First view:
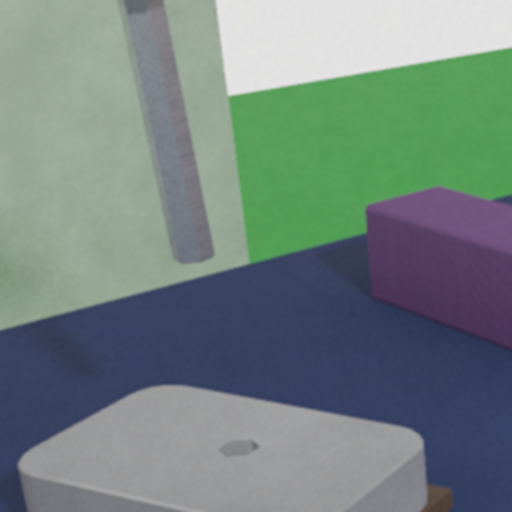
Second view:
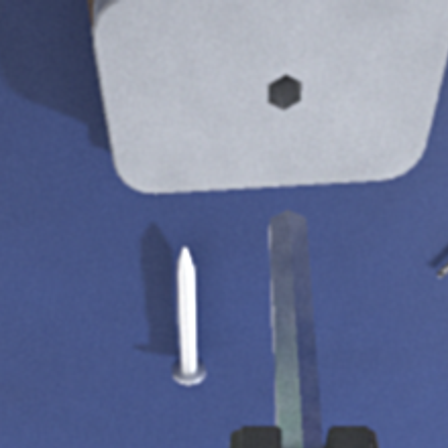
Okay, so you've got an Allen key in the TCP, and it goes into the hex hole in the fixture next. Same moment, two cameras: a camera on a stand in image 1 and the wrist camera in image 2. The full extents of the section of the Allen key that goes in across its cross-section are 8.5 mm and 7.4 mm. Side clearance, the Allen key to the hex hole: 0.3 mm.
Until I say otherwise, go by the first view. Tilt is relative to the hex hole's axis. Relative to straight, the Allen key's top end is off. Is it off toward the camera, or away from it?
away
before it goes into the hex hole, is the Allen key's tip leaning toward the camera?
yes
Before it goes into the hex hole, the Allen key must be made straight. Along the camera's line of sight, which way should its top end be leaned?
Toward the camera
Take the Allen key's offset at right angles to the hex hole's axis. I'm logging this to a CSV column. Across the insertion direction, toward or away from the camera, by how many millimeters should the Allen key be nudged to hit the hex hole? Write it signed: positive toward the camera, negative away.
2
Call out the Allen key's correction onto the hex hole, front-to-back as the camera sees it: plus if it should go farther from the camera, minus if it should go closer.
-2 mm
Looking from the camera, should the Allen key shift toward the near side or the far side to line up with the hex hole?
Near side
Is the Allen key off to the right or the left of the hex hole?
It's off to the left.
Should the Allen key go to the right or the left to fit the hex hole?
It should go to the right.
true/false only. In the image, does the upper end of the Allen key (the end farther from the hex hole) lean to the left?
true
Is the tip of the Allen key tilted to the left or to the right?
The tip is tilted to the right.
